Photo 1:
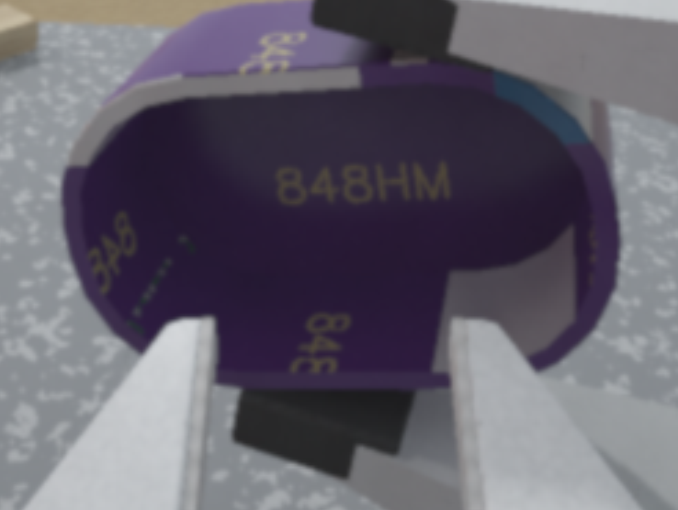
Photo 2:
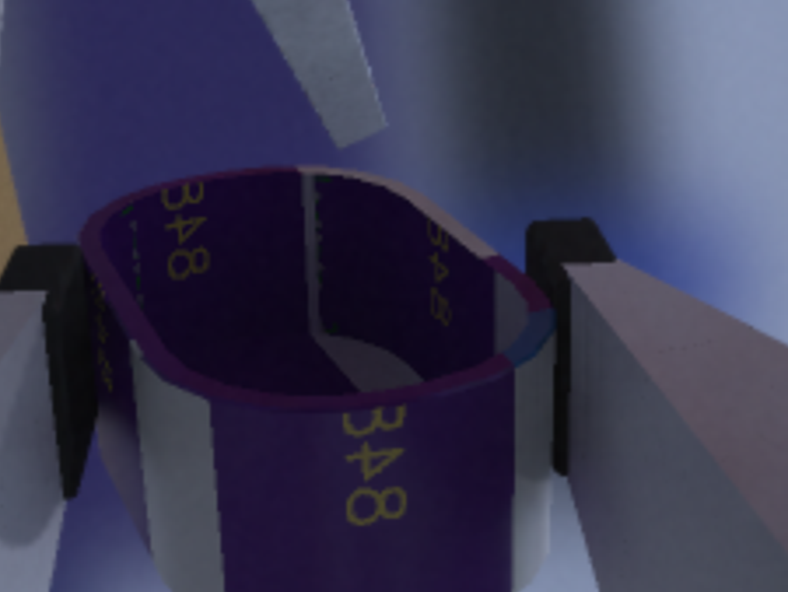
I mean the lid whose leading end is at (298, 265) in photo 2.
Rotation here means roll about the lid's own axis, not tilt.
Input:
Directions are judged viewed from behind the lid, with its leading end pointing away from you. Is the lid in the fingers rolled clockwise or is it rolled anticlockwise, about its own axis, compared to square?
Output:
clockwise
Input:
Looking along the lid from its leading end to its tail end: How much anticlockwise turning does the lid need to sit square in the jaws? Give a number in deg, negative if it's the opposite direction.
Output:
-19
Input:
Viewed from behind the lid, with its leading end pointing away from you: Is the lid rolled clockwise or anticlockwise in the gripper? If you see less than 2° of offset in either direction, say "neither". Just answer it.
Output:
clockwise
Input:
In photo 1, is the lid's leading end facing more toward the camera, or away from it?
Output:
toward
